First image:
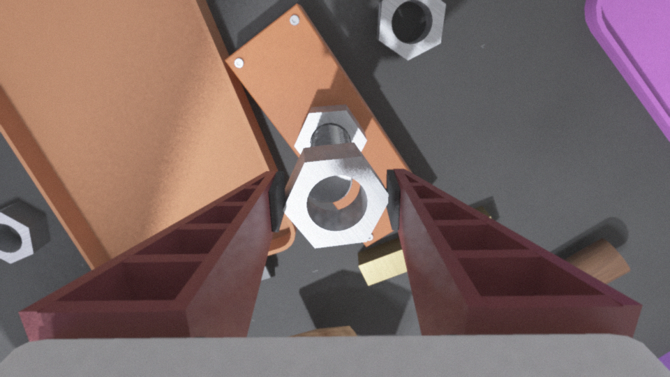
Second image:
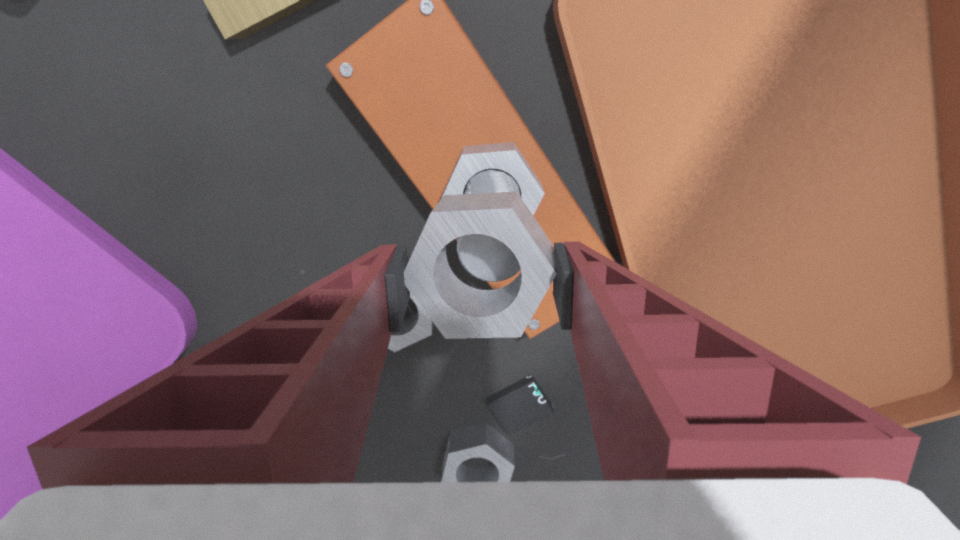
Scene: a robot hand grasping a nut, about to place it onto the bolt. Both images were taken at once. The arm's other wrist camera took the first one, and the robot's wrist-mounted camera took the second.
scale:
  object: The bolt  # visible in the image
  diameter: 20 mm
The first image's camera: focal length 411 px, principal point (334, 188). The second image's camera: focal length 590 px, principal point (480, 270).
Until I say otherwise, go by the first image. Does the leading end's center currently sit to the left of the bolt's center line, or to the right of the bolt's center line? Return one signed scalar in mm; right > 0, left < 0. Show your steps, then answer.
Leading end at (332, 185), bolt at (327, 180)
Gap along the axis ≈ 3.7 mm
Pushed straight on, it lands at (332, 181)
Its miss has a component of 5.6 px right
Scale that way ≈ 2.59 px/mm
Offset = 5.6 / 2.59 = 2.2 mm
Answer: +2.2

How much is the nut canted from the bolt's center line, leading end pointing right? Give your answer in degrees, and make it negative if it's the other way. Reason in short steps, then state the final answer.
Leading end at (332, 185)
10 mm back along its center line: (335, 195)
If it were straight, that would be at (332, 195)
The difference has a component of 3.1 px right
At about 2.82 px/mm, that's 3.1 / 2.82 = 1.1 mm
Its rear end leans asin(1.1 / 10) = 6° that way, so its leading end points left
Answer: -6
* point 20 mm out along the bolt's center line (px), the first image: (325, 201)
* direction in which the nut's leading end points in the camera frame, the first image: [-0.10, -0.38, 0.92]
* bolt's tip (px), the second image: (493, 249)
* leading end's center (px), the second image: (485, 253)
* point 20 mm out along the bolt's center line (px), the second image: (494, 278)
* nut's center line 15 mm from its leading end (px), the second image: (478, 273)
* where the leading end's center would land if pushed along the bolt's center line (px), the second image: (485, 248)
